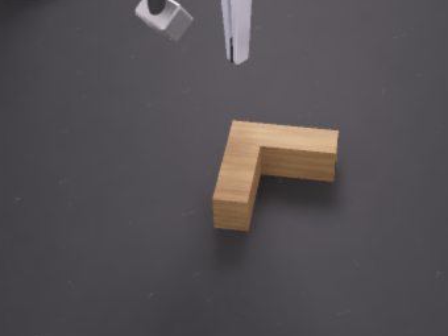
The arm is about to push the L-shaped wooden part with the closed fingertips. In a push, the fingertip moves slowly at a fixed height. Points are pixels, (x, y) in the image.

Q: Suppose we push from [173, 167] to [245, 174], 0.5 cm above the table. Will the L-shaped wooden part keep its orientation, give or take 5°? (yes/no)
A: yes
